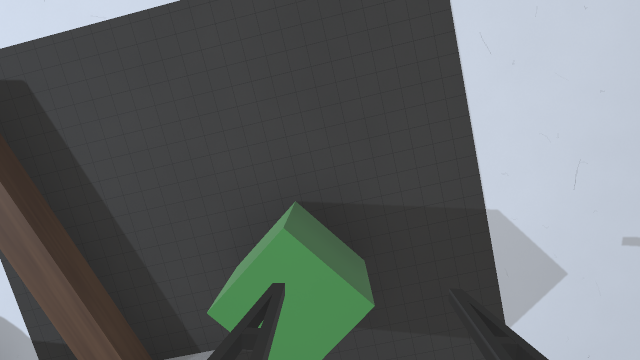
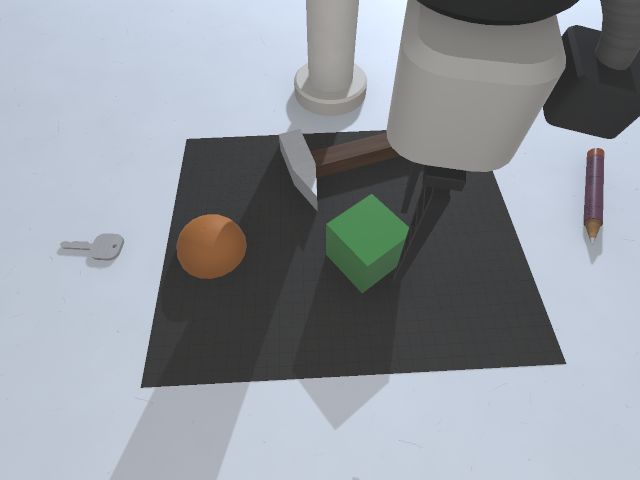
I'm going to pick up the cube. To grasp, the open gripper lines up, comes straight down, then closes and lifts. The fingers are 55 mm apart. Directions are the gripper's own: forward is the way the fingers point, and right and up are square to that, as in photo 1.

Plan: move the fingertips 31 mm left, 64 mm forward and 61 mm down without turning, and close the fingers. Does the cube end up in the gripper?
No.

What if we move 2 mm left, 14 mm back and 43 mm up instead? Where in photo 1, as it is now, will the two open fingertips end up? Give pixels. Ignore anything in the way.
(271, 169) and (468, 173)

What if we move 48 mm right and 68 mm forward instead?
(393, 233) and (501, 236)
